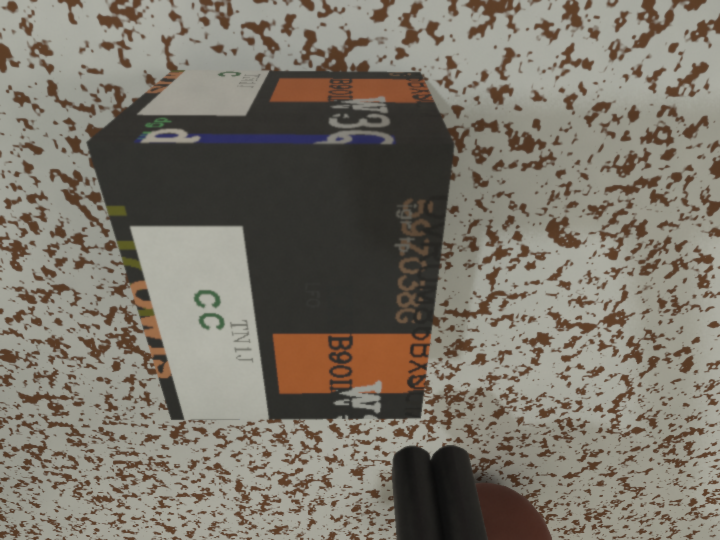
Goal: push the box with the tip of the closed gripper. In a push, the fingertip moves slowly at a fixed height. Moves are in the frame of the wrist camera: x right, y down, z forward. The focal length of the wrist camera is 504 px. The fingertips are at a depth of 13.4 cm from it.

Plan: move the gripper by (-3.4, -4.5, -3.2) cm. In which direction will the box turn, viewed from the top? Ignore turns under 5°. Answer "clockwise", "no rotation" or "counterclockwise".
no rotation
